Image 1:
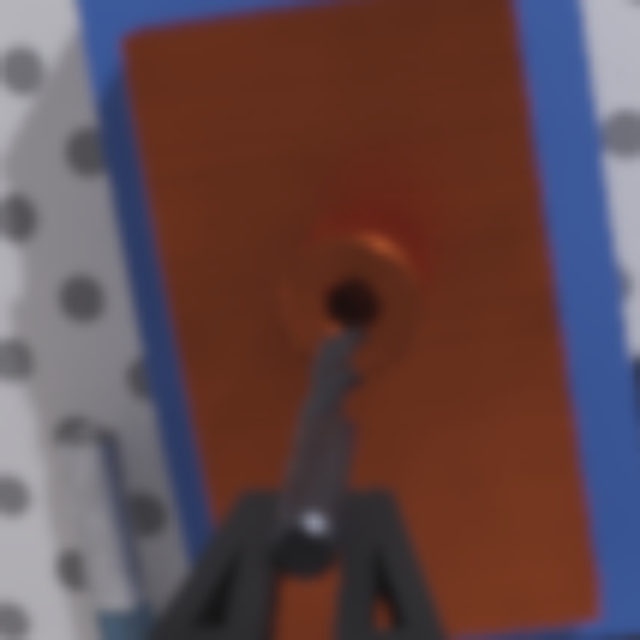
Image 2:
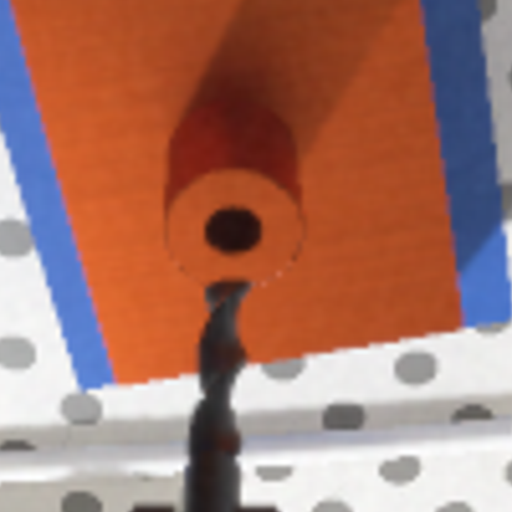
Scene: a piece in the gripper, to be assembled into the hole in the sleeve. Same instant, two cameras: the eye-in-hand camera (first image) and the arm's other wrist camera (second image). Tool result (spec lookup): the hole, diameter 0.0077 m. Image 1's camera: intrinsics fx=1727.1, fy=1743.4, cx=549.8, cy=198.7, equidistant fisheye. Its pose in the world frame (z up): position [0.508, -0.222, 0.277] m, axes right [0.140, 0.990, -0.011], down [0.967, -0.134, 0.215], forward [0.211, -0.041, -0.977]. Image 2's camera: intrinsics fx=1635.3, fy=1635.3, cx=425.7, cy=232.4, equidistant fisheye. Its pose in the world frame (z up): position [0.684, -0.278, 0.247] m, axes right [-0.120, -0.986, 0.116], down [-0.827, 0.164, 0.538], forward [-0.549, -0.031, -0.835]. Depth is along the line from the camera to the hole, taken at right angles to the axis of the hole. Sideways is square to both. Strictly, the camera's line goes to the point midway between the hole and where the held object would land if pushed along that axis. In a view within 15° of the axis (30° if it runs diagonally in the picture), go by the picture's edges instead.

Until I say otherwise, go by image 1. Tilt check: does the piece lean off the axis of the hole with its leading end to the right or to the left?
left
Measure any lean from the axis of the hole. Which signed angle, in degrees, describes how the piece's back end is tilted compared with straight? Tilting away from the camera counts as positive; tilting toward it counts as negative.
-1.7°
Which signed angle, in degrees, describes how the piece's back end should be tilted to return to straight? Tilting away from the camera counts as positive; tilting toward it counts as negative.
+1.7°
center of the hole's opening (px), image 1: (351, 307)
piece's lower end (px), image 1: (345, 342)
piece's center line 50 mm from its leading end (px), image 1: (314, 494)
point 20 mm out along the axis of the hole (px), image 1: (331, 353)
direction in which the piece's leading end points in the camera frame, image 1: [-0.05, -0.21, 0.98]
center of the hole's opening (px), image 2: (234, 232)
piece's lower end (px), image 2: (228, 288)
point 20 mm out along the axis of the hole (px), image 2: (237, 318)
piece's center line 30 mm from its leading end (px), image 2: (216, 438)
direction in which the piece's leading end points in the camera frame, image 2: [-0.05, -0.54, 0.84]
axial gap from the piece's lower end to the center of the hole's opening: 14.0 mm
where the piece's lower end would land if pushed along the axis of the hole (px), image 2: (227, 229)
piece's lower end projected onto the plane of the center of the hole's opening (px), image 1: (358, 310)
